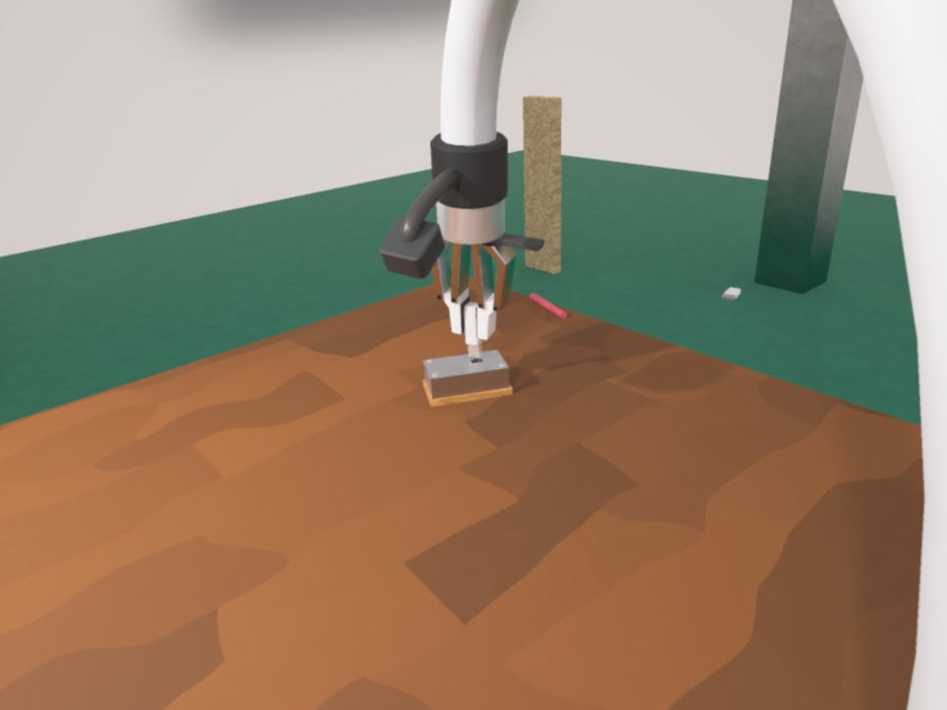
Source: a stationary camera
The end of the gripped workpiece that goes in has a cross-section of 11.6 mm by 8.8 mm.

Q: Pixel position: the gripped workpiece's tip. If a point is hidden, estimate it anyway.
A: (475, 356)
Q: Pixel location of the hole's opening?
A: (477, 361)
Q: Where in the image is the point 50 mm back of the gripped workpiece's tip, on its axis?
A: (472, 308)
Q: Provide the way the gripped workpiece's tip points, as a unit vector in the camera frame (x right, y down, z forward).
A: [0.05, 0.90, 0.44]
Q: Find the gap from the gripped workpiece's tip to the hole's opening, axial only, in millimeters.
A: 2 mm
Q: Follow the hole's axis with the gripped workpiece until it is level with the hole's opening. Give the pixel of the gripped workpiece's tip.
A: (475, 358)
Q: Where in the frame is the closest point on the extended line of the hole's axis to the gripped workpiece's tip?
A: (477, 359)
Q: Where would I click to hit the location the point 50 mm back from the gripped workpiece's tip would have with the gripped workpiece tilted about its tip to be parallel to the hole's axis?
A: (472, 308)
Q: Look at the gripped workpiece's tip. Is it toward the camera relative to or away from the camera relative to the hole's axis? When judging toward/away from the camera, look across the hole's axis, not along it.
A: away
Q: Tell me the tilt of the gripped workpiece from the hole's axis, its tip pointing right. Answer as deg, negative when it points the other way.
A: 0
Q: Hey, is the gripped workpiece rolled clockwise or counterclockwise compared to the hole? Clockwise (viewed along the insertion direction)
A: clockwise
